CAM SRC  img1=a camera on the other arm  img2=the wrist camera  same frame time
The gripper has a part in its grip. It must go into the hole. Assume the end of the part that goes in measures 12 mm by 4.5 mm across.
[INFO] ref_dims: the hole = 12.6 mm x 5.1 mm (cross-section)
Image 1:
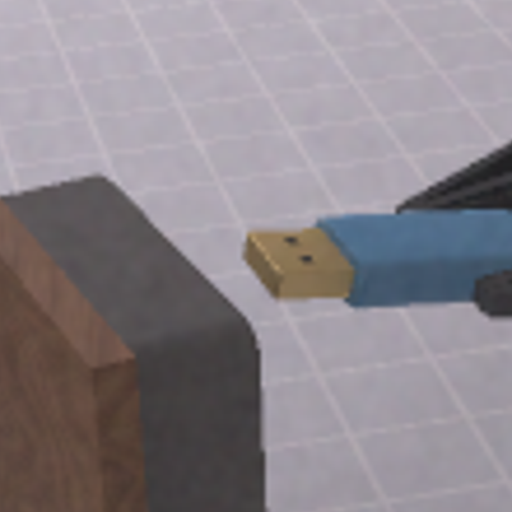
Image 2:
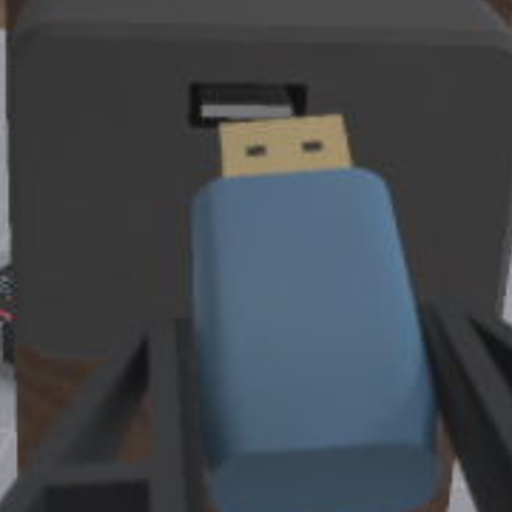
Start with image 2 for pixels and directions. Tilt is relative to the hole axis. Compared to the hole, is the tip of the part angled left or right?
Right.
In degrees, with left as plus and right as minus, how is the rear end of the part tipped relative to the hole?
+4°
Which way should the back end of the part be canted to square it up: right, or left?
It should be canted right.
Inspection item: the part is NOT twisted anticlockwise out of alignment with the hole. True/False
False
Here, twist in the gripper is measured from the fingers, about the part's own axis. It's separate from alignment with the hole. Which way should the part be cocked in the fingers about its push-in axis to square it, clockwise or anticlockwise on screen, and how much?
clockwise, 2°
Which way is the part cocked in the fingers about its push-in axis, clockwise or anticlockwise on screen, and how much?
anticlockwise, 2°
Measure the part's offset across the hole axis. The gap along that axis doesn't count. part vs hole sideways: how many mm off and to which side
3 mm, right
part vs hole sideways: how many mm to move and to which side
3 mm, left
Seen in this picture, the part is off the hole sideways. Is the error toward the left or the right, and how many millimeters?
Toward the right, 3 mm
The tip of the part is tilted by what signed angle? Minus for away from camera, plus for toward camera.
+10°
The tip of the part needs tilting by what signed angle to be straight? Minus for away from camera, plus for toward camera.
-10°
